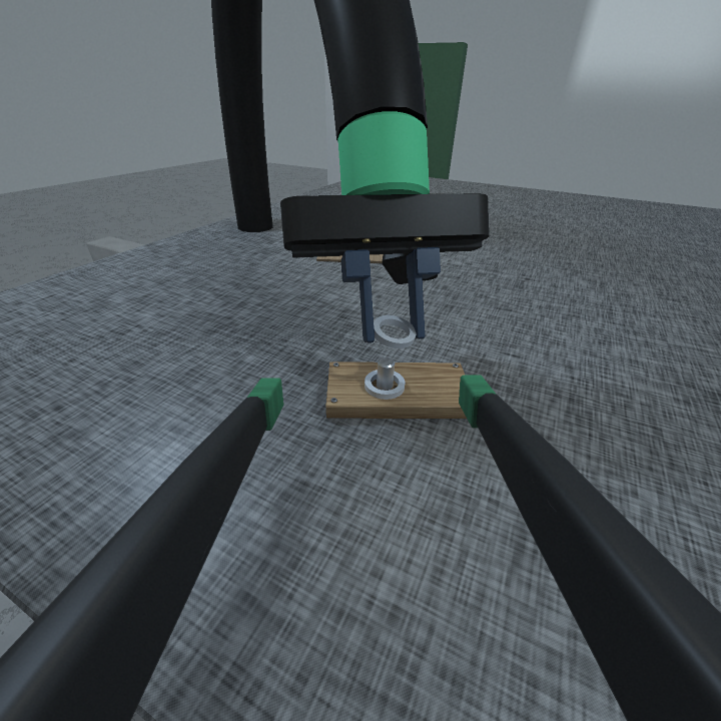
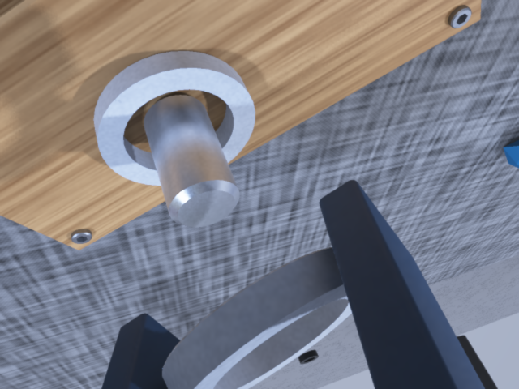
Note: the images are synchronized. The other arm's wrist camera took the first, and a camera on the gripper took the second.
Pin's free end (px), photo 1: (386, 361)
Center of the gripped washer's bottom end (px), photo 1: (392, 334)
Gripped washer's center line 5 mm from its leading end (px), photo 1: (394, 328)
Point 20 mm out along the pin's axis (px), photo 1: (388, 337)
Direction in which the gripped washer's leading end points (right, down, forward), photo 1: [-0.20, 0.72, 0.67]
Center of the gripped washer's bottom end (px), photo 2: (263, 315)
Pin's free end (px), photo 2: (206, 209)
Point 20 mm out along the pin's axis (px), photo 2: (245, 319)
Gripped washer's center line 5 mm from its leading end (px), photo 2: (283, 347)
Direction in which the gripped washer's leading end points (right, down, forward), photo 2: [-0.53, -0.72, 0.45]
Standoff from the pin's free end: 21.4 mm
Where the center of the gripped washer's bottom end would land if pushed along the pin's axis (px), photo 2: (218, 194)
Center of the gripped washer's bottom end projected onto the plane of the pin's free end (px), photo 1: (390, 359)
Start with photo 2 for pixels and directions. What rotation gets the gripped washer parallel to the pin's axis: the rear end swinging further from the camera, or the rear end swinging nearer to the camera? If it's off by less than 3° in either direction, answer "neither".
Nearer
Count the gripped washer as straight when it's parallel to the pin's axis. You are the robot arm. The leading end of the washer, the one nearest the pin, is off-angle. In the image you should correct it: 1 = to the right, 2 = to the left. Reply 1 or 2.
1
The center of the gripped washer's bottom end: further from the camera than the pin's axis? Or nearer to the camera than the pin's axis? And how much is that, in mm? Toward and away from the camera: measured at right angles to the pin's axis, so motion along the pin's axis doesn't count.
Nearer, 3.0 mm
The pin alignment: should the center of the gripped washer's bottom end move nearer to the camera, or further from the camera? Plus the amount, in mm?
Further, 3.0 mm
